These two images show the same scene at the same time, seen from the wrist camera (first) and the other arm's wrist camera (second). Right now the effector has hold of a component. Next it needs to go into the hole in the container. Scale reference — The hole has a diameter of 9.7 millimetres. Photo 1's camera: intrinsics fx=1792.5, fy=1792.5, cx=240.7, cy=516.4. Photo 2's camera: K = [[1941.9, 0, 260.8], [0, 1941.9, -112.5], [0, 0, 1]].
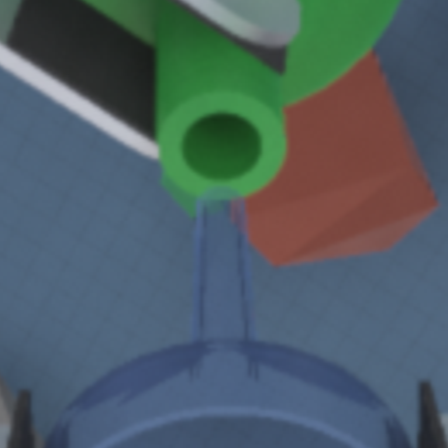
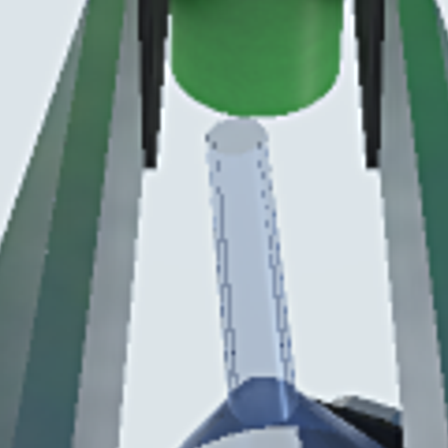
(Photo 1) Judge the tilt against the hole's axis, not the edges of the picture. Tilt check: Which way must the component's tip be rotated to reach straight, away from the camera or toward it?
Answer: The tip must be rotated 7° toward the camera.

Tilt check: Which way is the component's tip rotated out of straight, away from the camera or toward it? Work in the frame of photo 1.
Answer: The tip is rotated 7° away from the camera.

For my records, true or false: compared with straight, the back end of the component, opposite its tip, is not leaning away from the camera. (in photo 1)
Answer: True

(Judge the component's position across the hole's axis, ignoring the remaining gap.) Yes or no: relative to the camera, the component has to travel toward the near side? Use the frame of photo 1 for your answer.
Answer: Yes

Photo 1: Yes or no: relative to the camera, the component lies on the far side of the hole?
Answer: Yes
